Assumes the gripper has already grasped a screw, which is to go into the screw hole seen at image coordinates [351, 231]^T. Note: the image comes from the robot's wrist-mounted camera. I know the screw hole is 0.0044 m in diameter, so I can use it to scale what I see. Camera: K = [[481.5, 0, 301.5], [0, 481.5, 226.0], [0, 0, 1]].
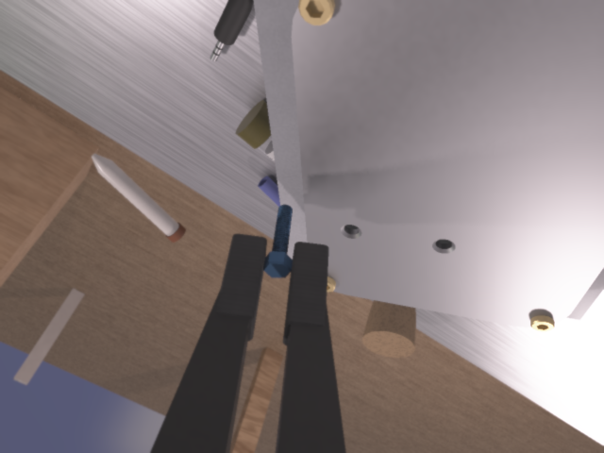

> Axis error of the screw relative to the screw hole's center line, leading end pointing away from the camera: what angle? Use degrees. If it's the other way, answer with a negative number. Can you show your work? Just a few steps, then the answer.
If it were straight, the screw would be seen about 50° from end-on
It's seen about 46° from end-on
Its tail end leans 50 - 46 = 4° nearer to the camera, so its leading end points further from the camera
Answer: 4
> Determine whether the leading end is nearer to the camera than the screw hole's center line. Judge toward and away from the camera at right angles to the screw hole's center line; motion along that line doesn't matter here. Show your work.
Leading end at [285, 209], screw hole at [351, 231]
Gap along the axis ≈ 3.5 mm
Pushed straight in, it lands at [289, 199]
Its miss has a component of 12.1 px nearer to the camera
Scale that way ≈ 2.35 px/mm
Offset = 12.1 / 2.35 = 5.1 mm
Answer: yes
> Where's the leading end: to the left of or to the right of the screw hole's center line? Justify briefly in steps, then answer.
Leading end at [285, 209], screw hole at [351, 231]
Gap along the axis ≈ 3.5 mm
Pushed straight in, it lands at [289, 199]
Its miss has a component of 68.7 px to the left
Scale that way ≈ 3.64 px/mm
Offset = 68.7 / 3.64 = 18.9 mm
Answer: left
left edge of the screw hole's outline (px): [343, 229]
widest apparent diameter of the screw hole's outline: 16 px
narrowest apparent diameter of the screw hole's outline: 10 px
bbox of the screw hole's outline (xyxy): [343, 226, 358, 236]
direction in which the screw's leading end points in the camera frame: [0.07, -0.73, 0.68]
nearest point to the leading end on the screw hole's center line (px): [348, 241]
